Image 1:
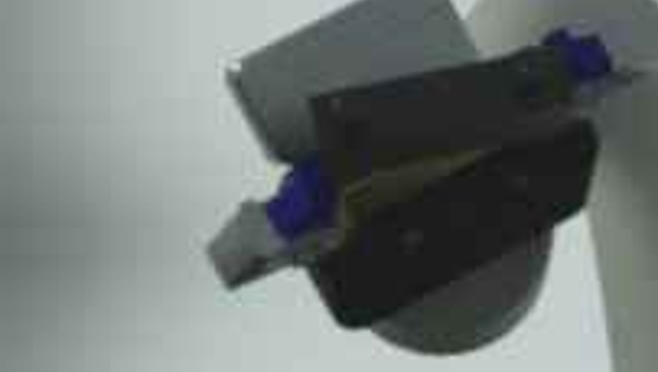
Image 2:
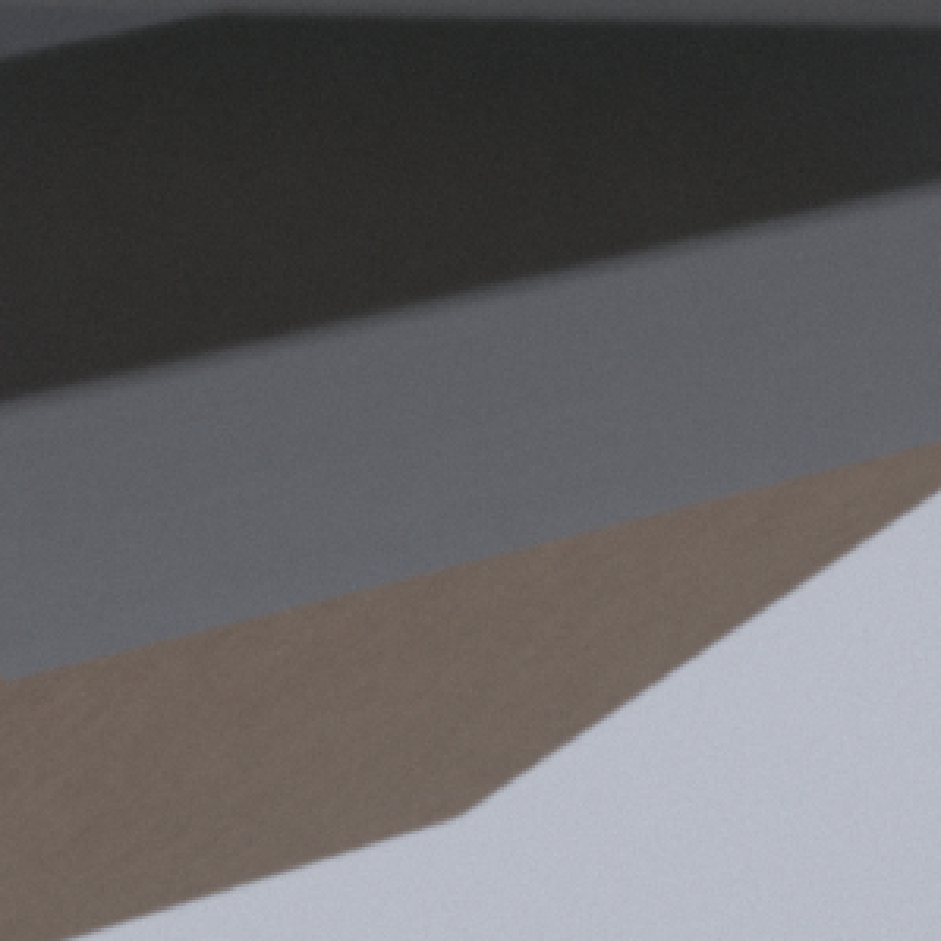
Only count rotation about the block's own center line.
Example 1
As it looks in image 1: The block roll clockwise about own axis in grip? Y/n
Yes
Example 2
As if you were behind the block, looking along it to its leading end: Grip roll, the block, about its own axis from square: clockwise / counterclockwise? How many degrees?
Counterclockwise, 16 deg
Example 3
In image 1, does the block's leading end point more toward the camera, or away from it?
Toward
